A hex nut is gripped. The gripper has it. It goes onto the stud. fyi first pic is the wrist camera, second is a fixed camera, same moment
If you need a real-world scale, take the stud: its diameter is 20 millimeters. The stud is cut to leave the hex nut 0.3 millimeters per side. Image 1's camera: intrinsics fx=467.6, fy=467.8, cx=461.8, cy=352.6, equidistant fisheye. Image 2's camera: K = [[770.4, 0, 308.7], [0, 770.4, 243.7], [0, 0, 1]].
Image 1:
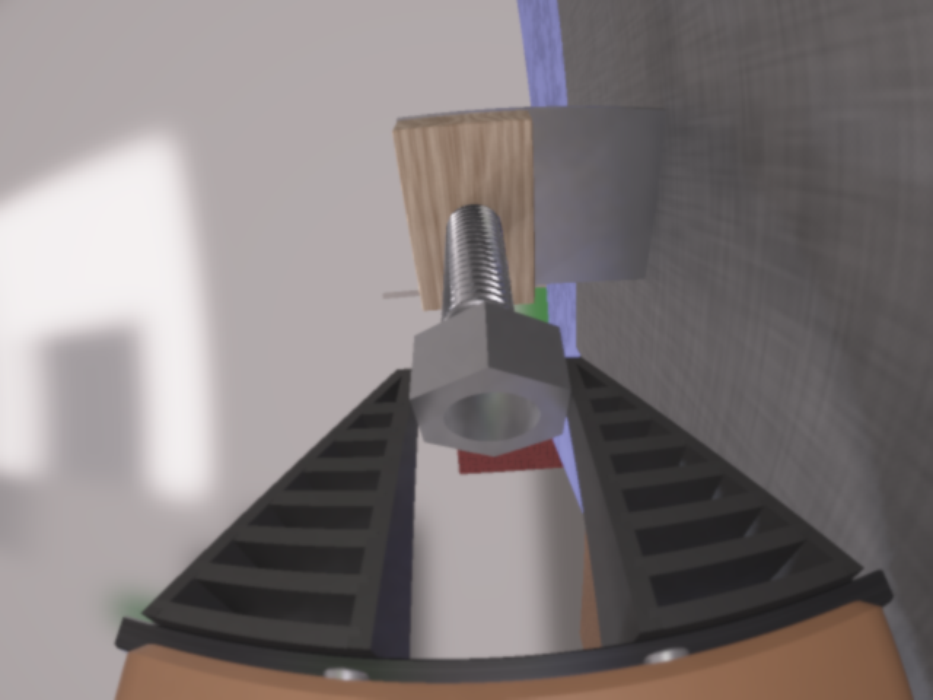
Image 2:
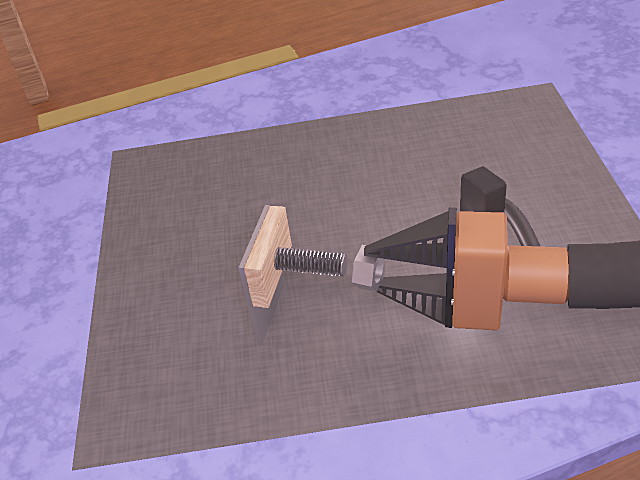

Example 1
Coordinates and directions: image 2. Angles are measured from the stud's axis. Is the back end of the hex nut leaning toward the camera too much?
Yes
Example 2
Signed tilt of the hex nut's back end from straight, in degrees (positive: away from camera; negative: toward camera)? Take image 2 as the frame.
-7°
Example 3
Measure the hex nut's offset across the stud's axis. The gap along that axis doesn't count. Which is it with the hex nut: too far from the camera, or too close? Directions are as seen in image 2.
Too far from the camera, 2.9 mm.
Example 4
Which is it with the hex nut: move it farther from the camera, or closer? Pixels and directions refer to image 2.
Move it closer to the camera, 2.9 mm.
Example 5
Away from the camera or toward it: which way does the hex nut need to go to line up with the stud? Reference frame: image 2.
toward
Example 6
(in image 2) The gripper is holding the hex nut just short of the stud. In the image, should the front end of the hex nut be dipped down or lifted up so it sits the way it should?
down
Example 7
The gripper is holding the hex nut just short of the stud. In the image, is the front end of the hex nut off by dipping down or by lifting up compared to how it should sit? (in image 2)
up
